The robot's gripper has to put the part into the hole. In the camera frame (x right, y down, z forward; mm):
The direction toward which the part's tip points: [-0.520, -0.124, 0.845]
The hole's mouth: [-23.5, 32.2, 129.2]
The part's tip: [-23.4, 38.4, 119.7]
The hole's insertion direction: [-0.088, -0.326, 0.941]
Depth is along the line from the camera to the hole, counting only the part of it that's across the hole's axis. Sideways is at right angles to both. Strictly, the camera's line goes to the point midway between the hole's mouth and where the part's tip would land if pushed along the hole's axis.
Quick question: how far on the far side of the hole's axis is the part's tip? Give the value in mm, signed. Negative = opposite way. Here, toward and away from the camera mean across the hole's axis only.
2.8
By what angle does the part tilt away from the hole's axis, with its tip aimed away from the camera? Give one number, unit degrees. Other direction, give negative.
15.2
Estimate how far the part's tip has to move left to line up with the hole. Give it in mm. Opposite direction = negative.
-0.3
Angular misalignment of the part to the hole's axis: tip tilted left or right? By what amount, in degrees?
left, 24.0°
